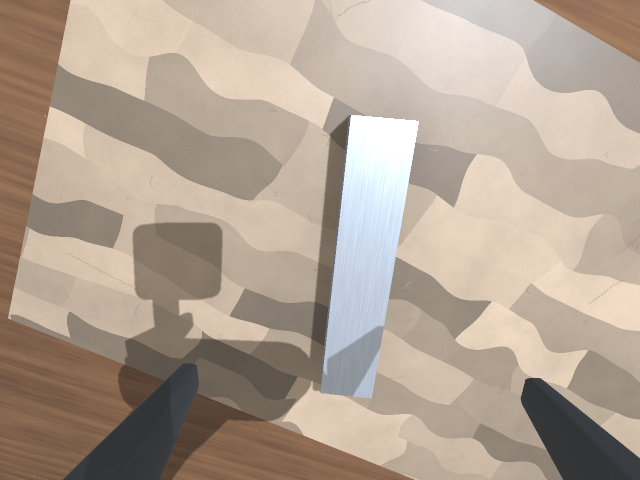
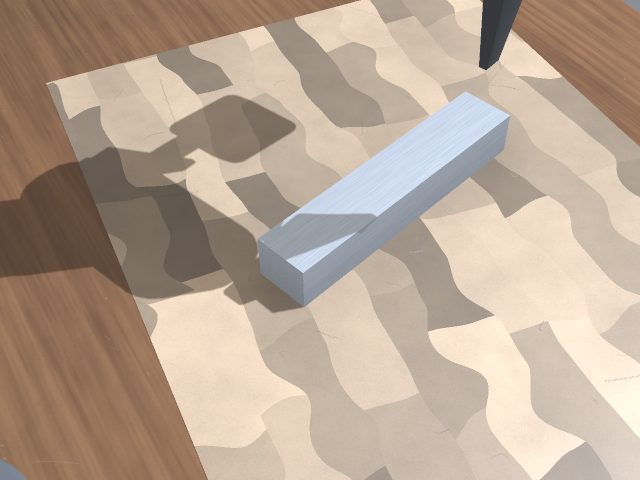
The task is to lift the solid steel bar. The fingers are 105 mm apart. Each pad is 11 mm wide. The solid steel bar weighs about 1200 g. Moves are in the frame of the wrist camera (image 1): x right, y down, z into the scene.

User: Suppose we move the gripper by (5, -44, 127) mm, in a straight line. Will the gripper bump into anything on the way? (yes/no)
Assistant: yes

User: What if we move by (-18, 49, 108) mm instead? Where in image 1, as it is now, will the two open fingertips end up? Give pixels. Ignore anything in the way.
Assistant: (228, 386) and (394, 393)

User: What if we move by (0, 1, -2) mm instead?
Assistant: (195, 381) and (526, 395)

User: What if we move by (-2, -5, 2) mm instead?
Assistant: (195, 356) and (513, 369)
